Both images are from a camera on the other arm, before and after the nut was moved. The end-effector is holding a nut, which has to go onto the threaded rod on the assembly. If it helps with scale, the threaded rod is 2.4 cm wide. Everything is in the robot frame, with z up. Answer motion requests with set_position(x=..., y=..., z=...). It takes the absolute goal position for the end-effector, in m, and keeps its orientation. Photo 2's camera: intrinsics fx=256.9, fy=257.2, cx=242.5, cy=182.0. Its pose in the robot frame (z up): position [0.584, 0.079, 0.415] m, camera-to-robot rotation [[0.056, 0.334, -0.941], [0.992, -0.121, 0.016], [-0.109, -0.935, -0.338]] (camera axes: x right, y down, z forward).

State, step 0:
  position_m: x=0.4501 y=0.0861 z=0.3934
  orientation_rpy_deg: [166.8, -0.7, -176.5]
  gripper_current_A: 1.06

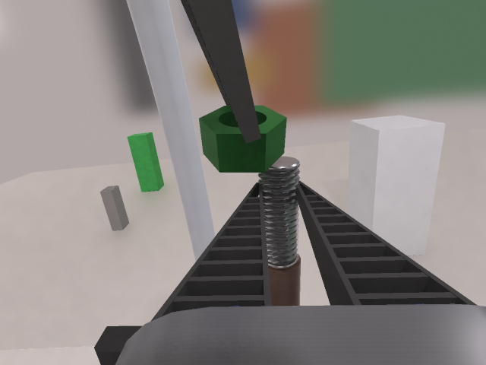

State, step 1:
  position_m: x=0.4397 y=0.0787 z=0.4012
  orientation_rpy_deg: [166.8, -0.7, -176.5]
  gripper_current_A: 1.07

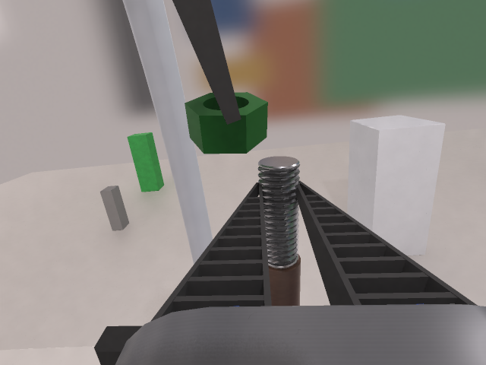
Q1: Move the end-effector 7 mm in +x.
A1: set_position(x=0.4467, y=0.0787, z=0.4012)
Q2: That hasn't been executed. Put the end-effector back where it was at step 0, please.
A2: set_position(x=0.4501, y=0.0861, z=0.3934)
